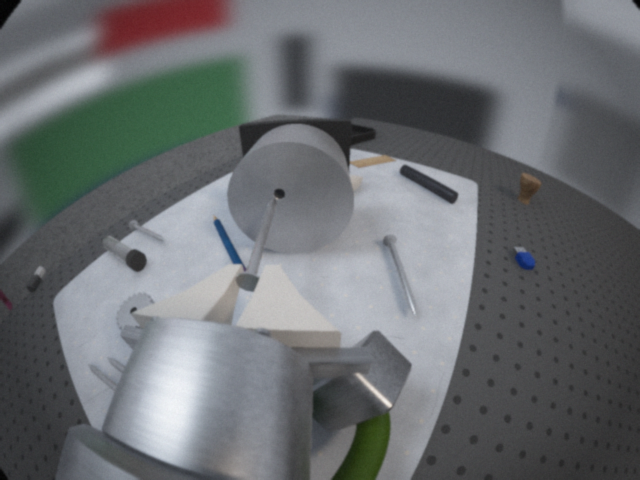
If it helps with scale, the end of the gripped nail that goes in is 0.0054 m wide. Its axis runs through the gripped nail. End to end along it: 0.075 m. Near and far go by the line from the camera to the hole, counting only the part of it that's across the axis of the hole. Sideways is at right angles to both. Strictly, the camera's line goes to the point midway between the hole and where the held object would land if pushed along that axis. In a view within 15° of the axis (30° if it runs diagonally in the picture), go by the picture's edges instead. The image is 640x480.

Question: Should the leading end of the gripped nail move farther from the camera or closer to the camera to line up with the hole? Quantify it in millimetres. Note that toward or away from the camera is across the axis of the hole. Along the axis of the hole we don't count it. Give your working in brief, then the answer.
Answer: Tip at (274, 197), hole at (279, 194)
Gap along the axis ≈ 0.1 mm
Pushed straight in, it lands at (274, 197)
Its miss has a component of 4.6 px farther from the camera
Scale that way ≈ 1.31 px/mm
Offset = 4.6 / 1.31 = 3.5 mm
Answer: 3.5 mm closer
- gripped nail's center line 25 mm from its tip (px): (267, 218)
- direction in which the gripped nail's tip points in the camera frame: [-0.01, -0.65, 0.76]
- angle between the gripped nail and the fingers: 4°
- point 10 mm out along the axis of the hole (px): (277, 201)
